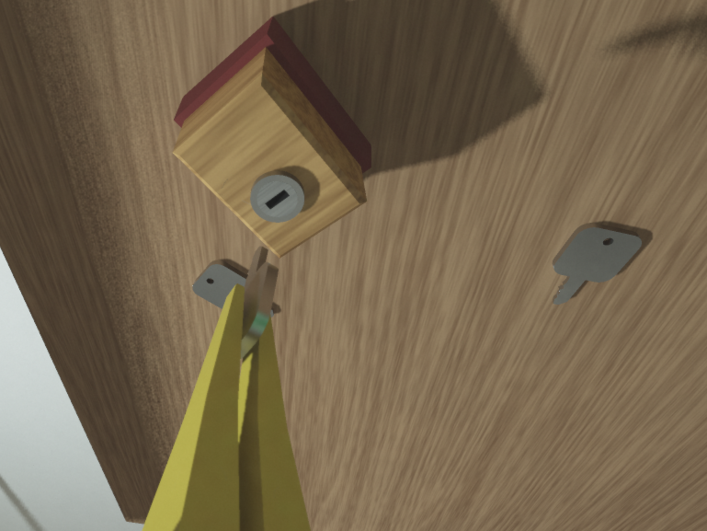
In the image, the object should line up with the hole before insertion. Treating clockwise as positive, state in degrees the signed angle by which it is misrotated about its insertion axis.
-19°

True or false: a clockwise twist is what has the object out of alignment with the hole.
False

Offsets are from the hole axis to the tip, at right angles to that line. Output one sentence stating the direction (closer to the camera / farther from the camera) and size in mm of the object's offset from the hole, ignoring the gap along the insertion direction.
The object is 4 mm farther from the camera.

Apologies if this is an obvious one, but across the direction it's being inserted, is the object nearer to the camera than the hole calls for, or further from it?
further

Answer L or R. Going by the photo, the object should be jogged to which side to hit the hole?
R

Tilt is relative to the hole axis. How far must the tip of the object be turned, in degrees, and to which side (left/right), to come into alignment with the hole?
5 degrees, left
